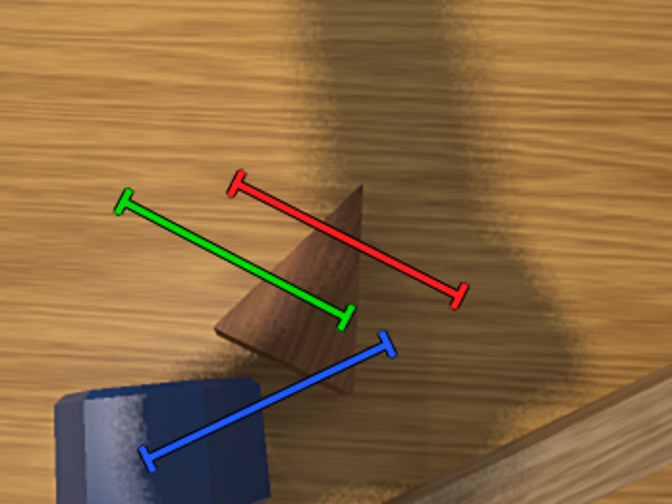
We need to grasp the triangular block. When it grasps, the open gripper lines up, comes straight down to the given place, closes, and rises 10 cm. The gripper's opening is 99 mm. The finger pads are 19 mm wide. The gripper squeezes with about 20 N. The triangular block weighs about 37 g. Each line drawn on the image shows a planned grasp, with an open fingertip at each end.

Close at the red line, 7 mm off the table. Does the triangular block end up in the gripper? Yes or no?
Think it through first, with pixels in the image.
Open fingertips: (236, 183) and (459, 296)
Way in: clear.
The fingers overlap it by 24 mm from their tips.
Width at the pads: 17 mm
Once gripped, the pads press on it about 20° from head-on.
Weight: about 37 g
Center of mass: (306, 304), 32 mm horizontally from the middle of where it's gripped
The pads can hold that.
Answer: Yes
